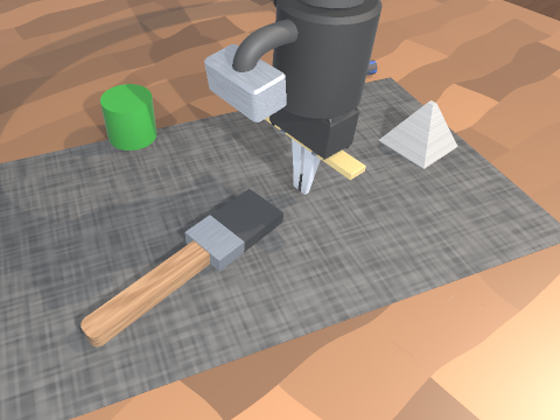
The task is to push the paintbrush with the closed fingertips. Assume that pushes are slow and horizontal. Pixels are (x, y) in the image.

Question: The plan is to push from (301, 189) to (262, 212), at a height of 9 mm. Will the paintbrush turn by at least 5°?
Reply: No.
